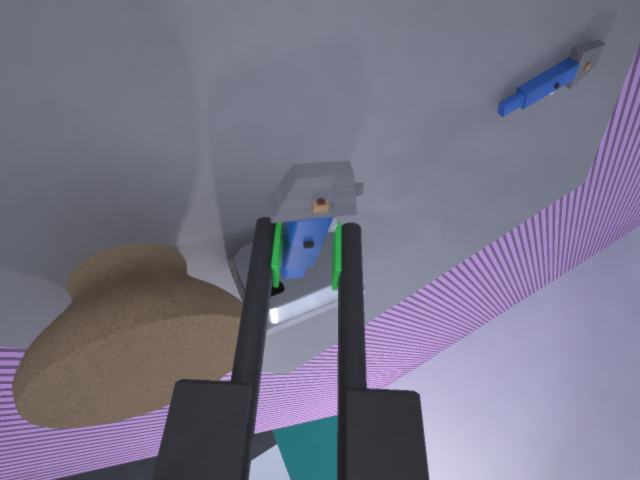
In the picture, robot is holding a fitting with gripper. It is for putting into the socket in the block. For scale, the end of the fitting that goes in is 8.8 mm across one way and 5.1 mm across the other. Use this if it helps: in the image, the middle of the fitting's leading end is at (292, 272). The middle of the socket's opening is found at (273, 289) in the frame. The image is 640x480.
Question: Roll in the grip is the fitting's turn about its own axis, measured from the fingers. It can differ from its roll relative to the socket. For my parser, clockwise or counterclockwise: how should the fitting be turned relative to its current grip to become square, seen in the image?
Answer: clockwise

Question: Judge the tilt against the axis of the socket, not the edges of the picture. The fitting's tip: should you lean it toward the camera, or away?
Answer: toward

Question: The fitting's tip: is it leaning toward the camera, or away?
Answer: away

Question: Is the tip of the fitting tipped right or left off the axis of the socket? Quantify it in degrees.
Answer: left, 6.9°

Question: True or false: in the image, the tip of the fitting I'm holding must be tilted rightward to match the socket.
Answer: True

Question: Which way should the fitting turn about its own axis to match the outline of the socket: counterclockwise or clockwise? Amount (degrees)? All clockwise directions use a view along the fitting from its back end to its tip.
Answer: counterclockwise, 11.4°

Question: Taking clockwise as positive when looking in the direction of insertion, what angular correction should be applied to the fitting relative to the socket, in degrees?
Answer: -11.4°

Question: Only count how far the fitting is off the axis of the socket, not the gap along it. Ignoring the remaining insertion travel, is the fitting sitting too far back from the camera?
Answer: No.

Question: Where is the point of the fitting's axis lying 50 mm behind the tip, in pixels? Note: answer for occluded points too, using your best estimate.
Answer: (317, 191)

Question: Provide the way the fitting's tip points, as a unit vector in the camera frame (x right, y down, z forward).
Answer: [-0.19, 0.48, 0.85]

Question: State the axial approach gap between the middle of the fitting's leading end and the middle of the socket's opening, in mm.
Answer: 39.8 mm

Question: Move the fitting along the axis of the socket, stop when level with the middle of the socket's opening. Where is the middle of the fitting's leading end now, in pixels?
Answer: (292, 317)
